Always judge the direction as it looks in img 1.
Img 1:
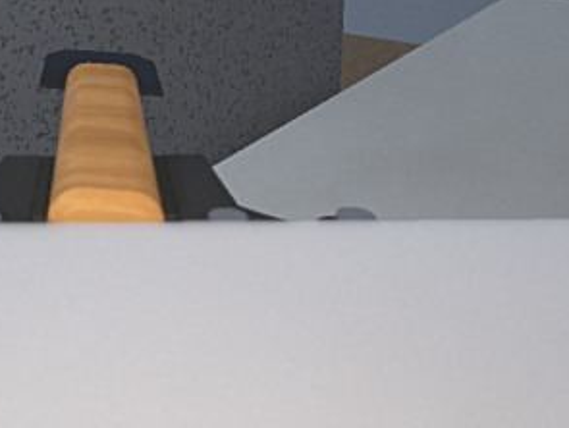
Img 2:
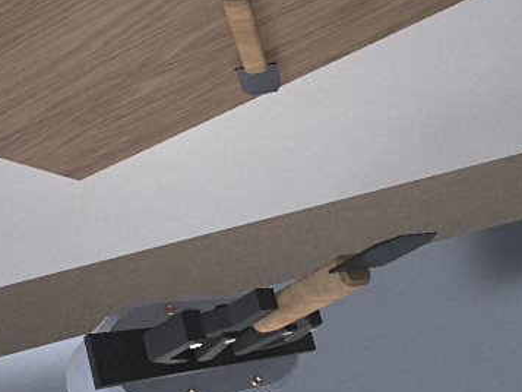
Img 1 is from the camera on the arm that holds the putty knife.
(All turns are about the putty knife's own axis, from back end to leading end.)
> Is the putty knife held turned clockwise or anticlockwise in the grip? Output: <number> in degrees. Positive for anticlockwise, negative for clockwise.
-5
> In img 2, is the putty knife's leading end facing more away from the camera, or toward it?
toward
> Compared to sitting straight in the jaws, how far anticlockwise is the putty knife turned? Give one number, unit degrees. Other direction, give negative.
-5
